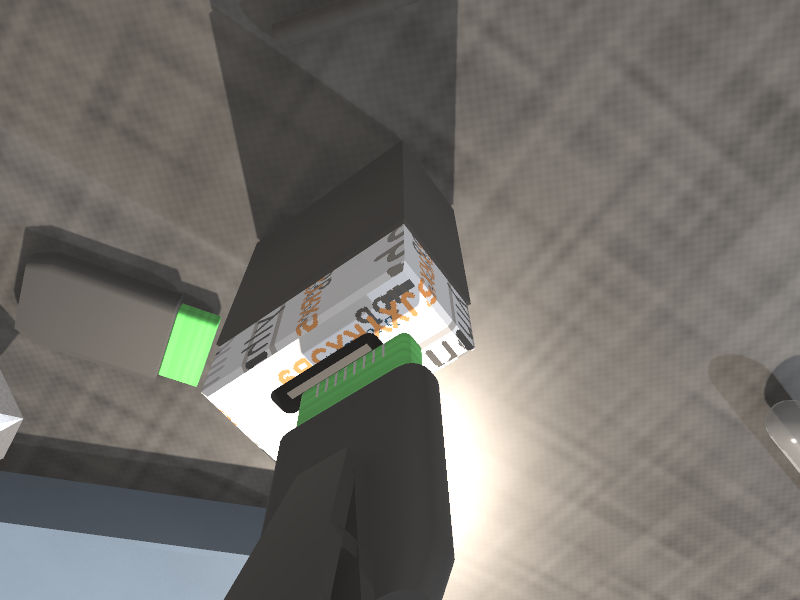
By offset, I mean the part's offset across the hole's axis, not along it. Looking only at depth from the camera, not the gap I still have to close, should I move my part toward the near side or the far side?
Toward the far side.
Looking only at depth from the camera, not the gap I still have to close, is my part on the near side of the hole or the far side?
It's on the near side.
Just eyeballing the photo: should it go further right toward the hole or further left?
It should go further left.
